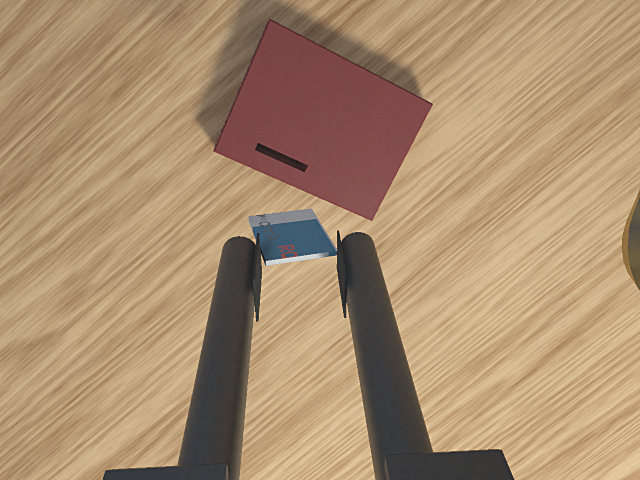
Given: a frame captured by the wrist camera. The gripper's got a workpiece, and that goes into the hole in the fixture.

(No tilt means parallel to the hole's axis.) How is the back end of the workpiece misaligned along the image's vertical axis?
Tilted down
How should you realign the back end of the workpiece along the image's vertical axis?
Tilt it up
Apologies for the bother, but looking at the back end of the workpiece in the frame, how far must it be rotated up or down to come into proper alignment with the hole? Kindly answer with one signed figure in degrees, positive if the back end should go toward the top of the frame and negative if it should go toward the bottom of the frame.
+10°
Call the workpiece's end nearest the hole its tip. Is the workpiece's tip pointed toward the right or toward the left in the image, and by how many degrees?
Toward the left, 9°
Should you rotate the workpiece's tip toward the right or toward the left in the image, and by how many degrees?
Toward the right, 9°
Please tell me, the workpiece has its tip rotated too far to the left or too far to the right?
Too far to the left.
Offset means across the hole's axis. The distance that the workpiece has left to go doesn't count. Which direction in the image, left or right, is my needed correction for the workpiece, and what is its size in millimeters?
Right, 5 mm
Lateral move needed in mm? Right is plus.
5 mm
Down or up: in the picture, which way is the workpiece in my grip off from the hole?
down
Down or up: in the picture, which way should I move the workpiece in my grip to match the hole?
up
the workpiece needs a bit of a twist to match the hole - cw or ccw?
cw
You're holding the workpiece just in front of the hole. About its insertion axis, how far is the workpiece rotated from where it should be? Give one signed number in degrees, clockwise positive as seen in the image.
-28°
